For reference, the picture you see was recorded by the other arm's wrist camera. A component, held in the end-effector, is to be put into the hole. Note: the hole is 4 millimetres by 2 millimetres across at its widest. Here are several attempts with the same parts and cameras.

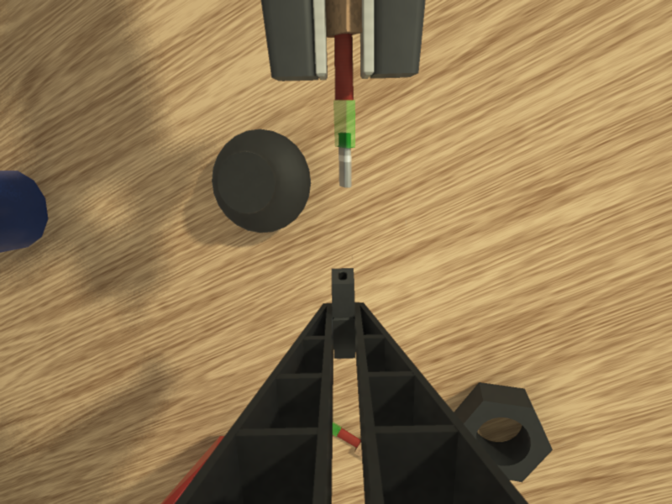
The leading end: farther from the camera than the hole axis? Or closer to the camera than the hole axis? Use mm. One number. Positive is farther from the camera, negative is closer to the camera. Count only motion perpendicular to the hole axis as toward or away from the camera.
+1.0

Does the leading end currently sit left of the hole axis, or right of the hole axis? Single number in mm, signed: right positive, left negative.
+1.1

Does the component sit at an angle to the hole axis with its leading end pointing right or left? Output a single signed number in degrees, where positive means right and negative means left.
0

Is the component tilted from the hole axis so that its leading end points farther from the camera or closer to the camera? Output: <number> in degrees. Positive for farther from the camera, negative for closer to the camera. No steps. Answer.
-9
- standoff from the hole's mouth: 23.0 mm

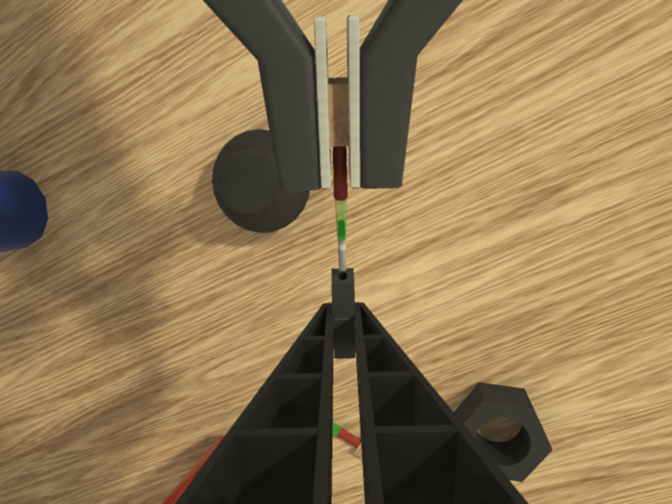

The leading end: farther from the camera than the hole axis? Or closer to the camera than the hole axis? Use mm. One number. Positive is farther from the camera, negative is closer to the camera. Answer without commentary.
0.0

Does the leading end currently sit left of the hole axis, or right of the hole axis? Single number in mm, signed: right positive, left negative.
0.0

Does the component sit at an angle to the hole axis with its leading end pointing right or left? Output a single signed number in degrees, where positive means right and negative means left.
0

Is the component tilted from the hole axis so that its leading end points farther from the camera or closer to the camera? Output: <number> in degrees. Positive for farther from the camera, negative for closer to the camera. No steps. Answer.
0
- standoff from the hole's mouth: 2.4 mm

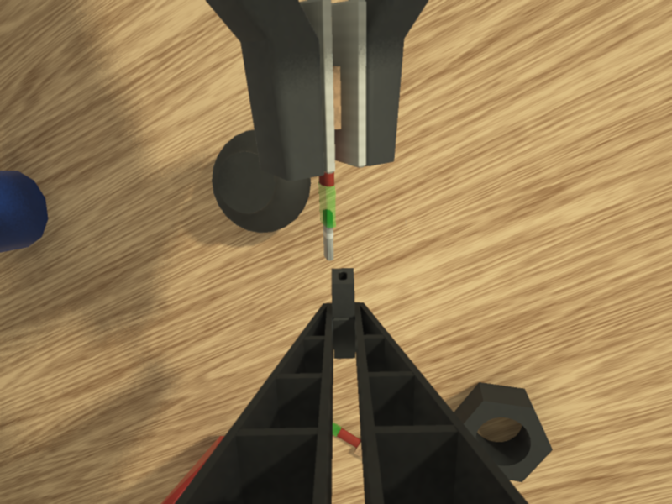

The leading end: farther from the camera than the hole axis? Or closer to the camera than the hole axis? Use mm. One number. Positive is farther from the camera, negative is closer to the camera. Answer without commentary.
+0.5

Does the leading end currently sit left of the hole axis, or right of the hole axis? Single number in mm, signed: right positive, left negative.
-3.2

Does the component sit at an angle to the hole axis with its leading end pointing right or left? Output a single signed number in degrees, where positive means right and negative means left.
0

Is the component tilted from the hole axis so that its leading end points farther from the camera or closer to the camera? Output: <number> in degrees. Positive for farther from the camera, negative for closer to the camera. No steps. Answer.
-4
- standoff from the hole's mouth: 5.0 mm

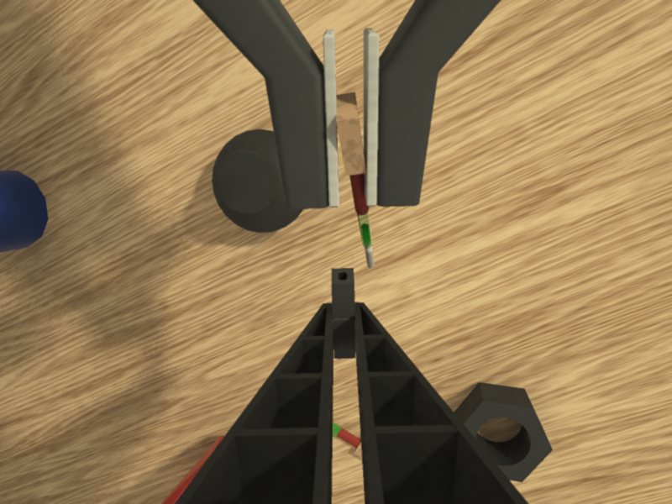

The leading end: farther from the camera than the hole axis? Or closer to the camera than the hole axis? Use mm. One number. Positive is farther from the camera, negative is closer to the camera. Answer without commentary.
+3.7

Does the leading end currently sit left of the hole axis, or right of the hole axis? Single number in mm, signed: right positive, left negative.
+7.0

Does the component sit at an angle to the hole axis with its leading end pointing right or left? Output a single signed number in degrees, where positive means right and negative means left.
+7

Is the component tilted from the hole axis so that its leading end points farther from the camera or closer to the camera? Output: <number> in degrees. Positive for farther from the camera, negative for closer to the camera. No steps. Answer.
+18
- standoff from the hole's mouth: 1.6 mm

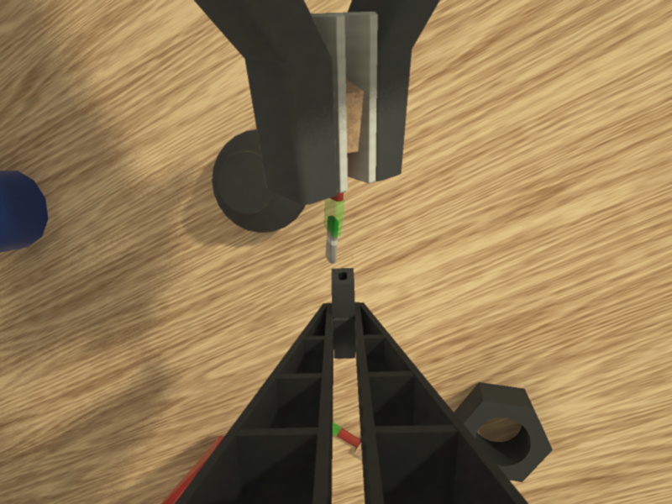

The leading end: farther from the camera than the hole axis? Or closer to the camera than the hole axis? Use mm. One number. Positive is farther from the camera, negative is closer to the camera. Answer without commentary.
+2.1

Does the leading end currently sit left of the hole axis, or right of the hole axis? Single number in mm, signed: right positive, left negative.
-2.9

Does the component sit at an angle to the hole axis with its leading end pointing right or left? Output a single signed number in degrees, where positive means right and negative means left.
-5

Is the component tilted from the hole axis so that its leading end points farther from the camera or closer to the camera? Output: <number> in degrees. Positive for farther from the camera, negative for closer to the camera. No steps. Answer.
+11
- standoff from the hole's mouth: 3.7 mm

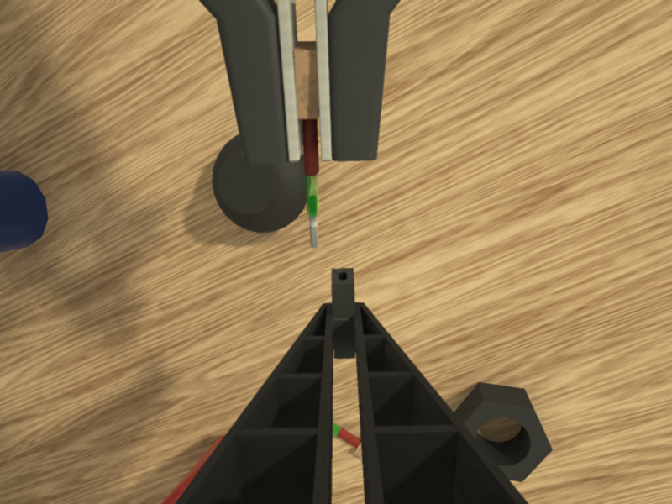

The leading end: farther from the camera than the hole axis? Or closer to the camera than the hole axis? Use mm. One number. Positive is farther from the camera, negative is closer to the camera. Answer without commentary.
-1.0

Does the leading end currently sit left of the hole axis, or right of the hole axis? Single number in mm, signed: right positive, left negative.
-6.5

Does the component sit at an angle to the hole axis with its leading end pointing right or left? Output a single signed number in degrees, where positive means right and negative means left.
-1

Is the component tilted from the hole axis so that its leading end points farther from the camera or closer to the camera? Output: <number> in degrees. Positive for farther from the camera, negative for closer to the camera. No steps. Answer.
+6
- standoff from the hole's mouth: 9.6 mm

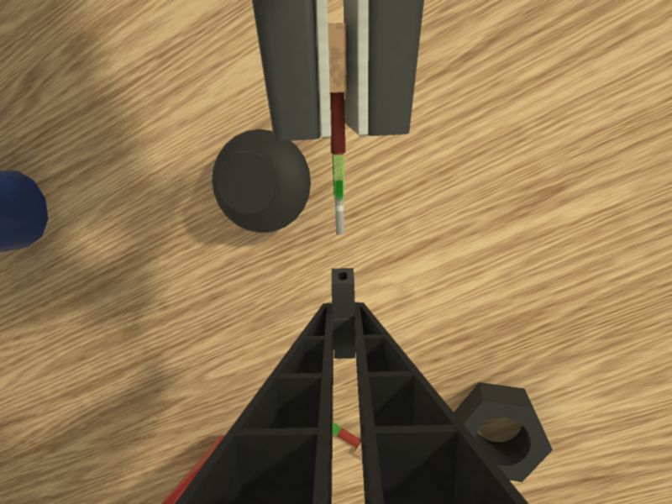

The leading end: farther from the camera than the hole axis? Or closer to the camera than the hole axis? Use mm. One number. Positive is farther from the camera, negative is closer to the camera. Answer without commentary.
-1.6

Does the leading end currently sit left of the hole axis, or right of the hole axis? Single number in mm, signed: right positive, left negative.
-0.4

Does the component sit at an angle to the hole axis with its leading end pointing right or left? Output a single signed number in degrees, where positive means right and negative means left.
0

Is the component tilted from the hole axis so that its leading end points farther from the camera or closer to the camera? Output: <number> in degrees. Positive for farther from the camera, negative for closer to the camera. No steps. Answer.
-3
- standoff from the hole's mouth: 12.8 mm

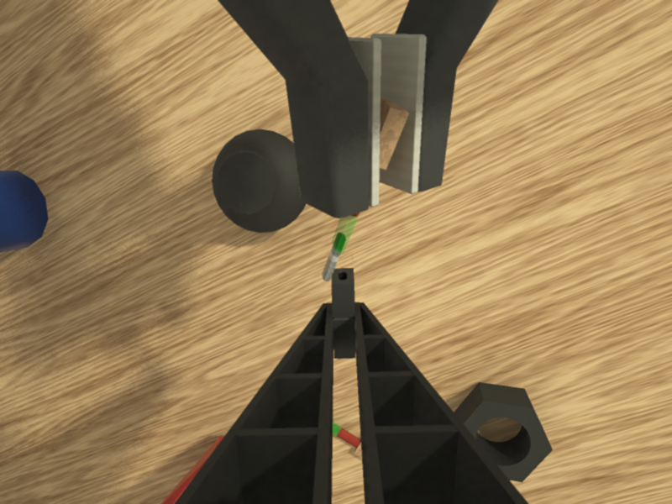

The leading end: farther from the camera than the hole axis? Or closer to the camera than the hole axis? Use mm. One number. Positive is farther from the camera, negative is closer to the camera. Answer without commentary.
-1.3

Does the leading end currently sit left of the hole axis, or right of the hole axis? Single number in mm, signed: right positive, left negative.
-4.2

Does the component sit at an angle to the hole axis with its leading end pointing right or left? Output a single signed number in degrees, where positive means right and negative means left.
-21
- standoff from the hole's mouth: 0.5 mm
